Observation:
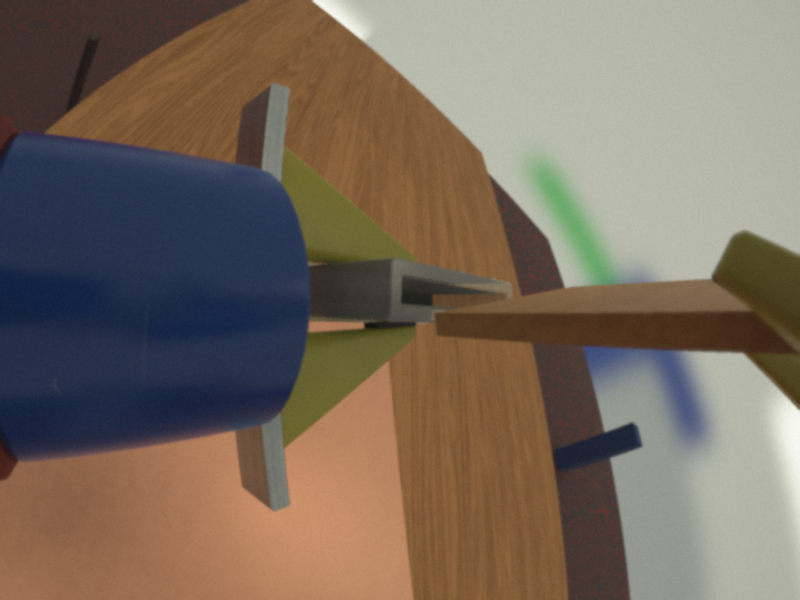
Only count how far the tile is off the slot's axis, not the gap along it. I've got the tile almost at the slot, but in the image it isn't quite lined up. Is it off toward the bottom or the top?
bottom
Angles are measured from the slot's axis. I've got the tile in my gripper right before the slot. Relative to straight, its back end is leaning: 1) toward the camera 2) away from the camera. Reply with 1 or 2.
1
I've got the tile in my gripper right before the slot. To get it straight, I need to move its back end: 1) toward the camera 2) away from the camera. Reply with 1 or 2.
2
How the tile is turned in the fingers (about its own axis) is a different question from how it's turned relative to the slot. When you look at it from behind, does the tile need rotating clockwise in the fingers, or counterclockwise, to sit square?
clockwise
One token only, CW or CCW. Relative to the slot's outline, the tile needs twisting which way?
CW
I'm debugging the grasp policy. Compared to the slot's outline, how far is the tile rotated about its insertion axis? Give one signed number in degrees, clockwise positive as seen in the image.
-10°
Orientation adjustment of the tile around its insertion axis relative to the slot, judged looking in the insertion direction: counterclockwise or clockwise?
clockwise
